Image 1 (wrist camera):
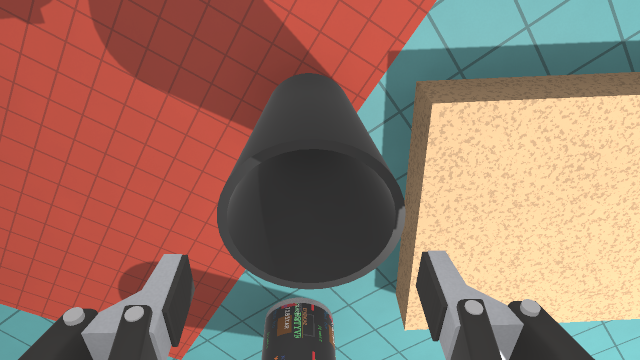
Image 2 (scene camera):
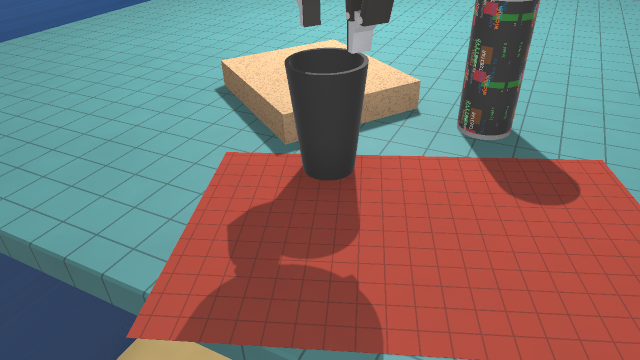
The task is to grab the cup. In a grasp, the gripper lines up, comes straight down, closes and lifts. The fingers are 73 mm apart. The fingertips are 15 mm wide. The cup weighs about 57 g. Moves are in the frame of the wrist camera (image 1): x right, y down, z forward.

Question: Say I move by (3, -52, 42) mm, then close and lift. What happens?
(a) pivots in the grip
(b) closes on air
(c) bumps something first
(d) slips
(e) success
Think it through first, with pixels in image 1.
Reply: Open fingertips: (229, 126) and (401, 126)
Their height above the table: 53 mm
Way in: clear.
The fingers overlap it by 45 mm from their tips.
Width at the pads: 61 mm
Once gripped, the pads press on it about 10° from head-on.
Weight: about 57 g
Center of mass: (310, 155), 18 mm horizontally from the middle of where it's gripped
The pads can hold that.
Answer: e
